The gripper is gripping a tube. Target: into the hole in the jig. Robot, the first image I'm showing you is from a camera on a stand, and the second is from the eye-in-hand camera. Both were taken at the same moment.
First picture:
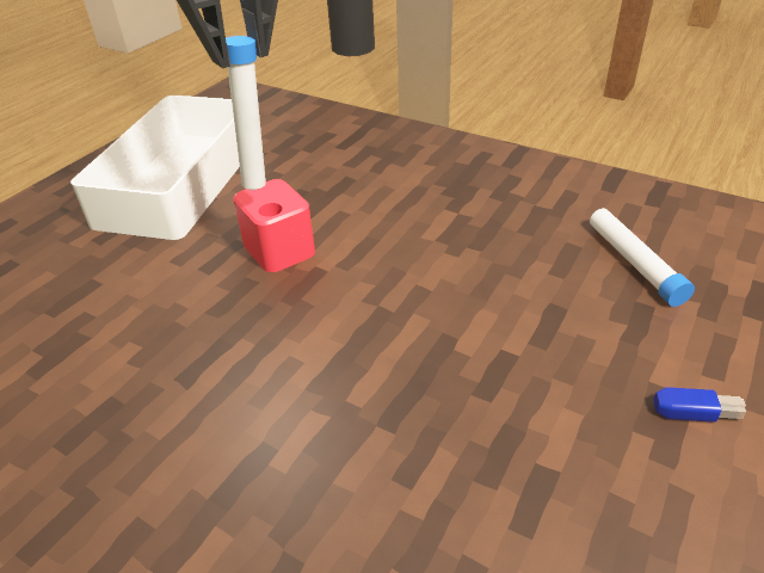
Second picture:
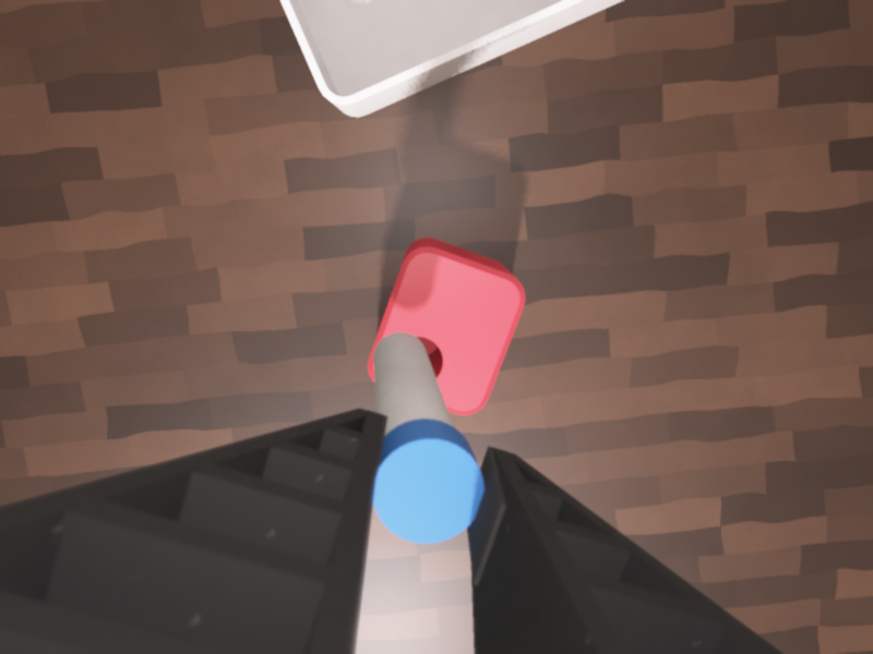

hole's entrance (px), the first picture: (270, 209)
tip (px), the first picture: (253, 184)
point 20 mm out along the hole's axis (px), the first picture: (266, 187)
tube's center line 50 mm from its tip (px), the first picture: (247, 120)
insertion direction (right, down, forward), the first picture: [0.04, 0.76, 0.65]
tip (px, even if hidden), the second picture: (399, 357)
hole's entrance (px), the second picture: (417, 361)
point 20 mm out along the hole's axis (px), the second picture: (416, 376)
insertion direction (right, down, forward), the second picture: [0.00, -0.19, 0.98]
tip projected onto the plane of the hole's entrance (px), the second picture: (402, 342)
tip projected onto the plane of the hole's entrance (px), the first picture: (258, 210)
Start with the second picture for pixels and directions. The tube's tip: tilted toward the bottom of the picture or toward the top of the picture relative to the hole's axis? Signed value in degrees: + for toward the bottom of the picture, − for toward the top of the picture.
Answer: -1
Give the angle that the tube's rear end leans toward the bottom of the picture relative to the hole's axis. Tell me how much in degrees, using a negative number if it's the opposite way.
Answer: 1
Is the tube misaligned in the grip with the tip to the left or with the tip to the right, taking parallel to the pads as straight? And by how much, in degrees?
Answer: left, 5°
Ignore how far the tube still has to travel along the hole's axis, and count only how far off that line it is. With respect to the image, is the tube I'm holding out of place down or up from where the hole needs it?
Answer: up
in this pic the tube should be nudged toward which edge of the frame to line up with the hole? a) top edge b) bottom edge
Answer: b
